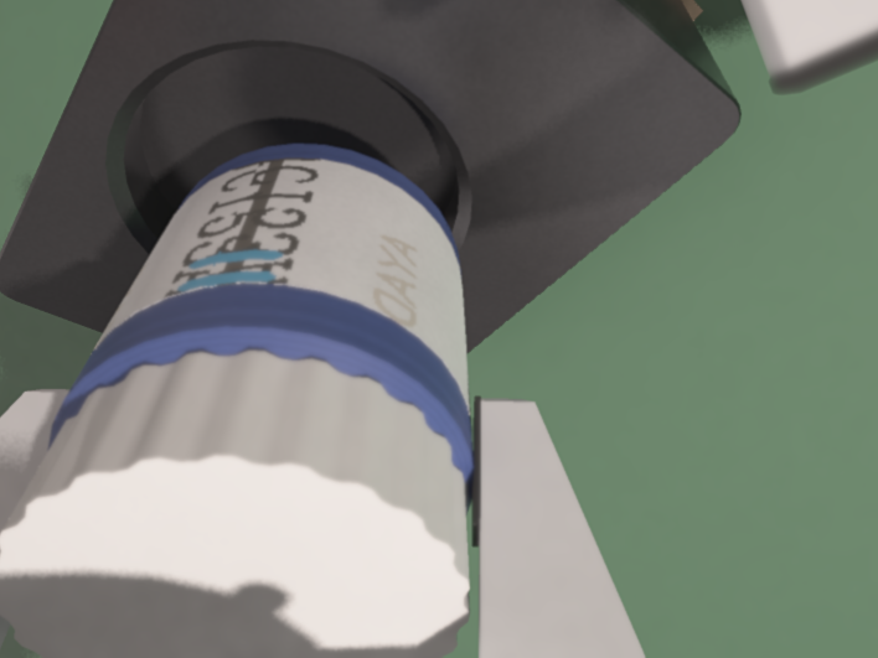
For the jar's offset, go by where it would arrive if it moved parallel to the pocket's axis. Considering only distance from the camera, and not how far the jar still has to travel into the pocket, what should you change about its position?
Move it closer to the camera
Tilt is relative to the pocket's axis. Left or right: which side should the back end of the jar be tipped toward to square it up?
Right
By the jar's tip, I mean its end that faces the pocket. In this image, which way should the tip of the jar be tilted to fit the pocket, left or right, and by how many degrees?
Left, 3 degrees
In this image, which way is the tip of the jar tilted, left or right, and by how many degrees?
Right, 3 degrees
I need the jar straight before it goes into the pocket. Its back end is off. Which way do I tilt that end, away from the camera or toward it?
Away from the camera.
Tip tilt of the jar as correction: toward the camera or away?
As correction, the tip should be tilted 11° toward the camera.
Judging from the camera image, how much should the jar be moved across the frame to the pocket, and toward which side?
5 mm toward the left
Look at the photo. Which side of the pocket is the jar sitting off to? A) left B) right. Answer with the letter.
B
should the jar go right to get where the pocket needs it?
no
